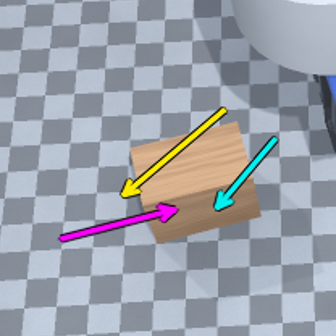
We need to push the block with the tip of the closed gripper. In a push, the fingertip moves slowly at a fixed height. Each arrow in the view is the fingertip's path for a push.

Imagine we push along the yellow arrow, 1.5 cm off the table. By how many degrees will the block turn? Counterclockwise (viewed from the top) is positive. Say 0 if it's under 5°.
24
